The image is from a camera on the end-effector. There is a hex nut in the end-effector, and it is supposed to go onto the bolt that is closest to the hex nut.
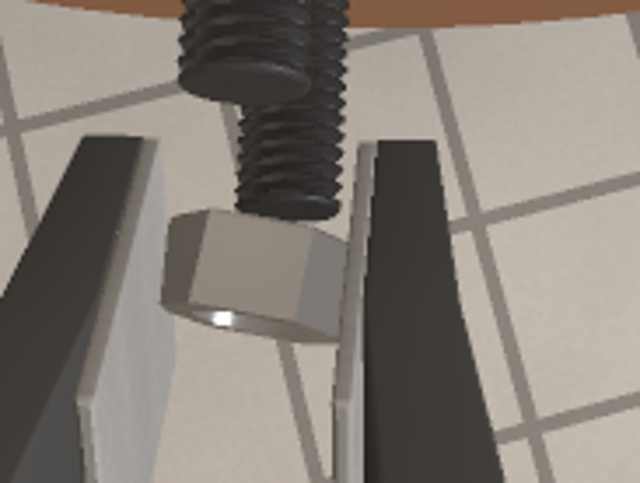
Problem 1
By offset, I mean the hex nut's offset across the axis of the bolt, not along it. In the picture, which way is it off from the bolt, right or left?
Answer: left
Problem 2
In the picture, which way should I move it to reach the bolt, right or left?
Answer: right
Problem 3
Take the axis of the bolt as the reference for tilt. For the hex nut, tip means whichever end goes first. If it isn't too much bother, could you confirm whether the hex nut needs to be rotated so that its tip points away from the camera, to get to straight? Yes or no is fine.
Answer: Yes
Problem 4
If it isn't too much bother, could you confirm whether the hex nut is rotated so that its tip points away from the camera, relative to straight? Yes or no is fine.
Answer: No
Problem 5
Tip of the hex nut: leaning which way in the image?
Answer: Right
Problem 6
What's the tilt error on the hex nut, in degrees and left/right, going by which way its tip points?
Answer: 10° right
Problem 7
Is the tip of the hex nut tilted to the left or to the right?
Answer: The tip is tilted to the right.
